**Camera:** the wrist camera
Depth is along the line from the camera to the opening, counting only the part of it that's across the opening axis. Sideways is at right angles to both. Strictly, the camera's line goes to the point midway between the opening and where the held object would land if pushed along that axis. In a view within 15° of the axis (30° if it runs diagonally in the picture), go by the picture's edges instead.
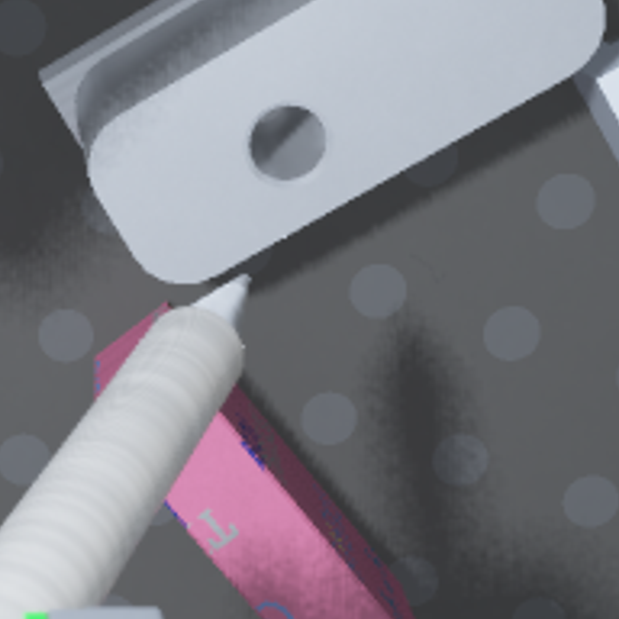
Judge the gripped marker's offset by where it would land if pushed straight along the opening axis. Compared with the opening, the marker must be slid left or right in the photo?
Right
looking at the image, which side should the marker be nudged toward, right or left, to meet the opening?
right
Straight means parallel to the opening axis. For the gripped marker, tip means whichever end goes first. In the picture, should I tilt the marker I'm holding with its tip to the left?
Yes
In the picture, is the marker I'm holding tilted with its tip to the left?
No
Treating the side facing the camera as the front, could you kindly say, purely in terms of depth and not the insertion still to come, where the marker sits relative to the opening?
In front of it
